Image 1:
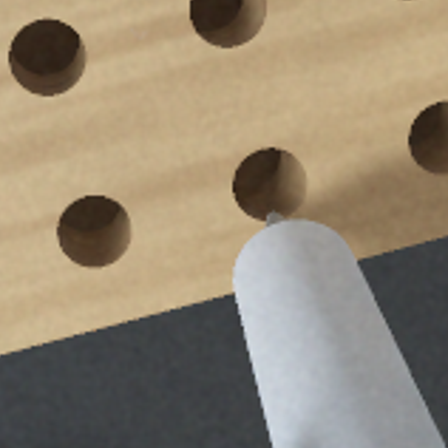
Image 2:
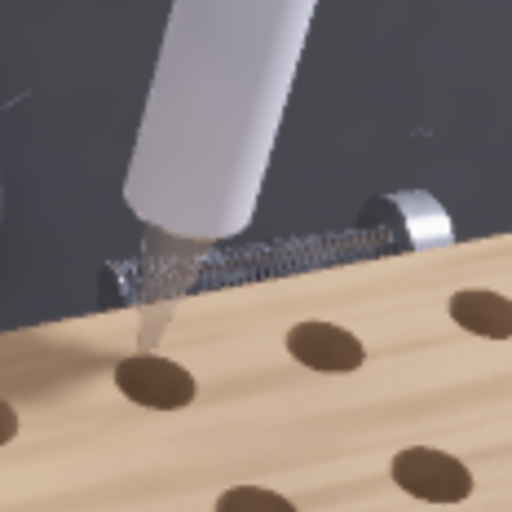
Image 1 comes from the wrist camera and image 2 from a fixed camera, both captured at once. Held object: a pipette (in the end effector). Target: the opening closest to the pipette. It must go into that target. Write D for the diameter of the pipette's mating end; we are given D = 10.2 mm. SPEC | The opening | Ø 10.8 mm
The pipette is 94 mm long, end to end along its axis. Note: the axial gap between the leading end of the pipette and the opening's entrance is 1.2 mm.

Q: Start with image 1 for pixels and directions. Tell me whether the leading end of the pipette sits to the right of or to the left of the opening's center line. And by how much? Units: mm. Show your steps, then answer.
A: Tip at [273, 218], opening at [269, 185]
Gap along the axis ≈ 1.2 mm
Pushed straight in, it lands at [272, 216]
Its miss has a component of 3.2 px to the right
Scale that way ≈ 6.96 px/mm
Offset = 3.2 / 6.96 = 0.5 mm
So: 0.5 mm right

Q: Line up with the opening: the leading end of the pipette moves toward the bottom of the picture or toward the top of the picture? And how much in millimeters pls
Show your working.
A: Tip at [273, 218], opening at [269, 185]
Gap along the axis ≈ 1.2 mm
Pushed straight in, it lands at [272, 216]
Its miss has a component of 31.5 px toward the bottom of the picture
Scale that way ≈ 6.82 px/mm
Offset = 31.5 / 6.82 = 4.6 mm
So: 4.6 mm up

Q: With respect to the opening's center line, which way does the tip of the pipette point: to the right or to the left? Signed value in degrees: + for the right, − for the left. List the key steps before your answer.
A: Tip at [273, 218]
50 mm back along its center line: [332, 381]
If it were straight, that would be at [359, 334]
The difference has a component of 23.8 px to the left
At about 9.22 px/mm, that's 23.8 / 9.22 = 2.6 mm
Its tail end leans asin(2.6 / 50) = 3° that way, so its tip points to the right
So: +3

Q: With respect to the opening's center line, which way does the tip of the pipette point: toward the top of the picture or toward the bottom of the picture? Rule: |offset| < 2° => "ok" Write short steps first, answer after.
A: Tip at [273, 218]
50 mm back along its center line: [332, 381]
If it were straight, that would be at [359, 334]
The difference has a component of 48.4 px toward the bottom of the picture
At about 8.82 px/mm, that's 48.4 / 8.82 = 5.5 mm
Its tail end leans asin(5.5 / 50) = 6° that way, so its tip points toward the top of the picture
So: up
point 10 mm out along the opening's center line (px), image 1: [283, 201]
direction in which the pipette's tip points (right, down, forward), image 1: [0.01, -0.33, 0.94]
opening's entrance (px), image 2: [155, 382]
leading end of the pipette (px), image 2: [144, 351]
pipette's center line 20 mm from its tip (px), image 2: [184, 213]
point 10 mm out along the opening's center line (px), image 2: [173, 319]
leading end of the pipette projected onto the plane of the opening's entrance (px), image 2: [142, 358]

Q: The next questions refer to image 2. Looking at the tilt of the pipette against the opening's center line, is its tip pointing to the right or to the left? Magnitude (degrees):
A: 0°
